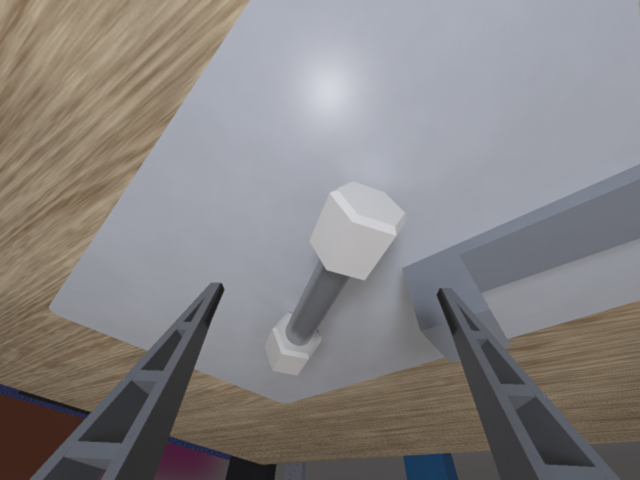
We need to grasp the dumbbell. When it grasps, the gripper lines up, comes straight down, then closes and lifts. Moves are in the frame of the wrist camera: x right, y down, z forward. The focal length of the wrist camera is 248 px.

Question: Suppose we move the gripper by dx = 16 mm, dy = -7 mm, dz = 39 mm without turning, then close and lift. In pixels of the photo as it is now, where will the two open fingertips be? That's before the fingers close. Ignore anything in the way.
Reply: [272, 262] and [433, 266]

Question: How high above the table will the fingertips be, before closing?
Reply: 25 mm

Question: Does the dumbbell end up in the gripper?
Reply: No
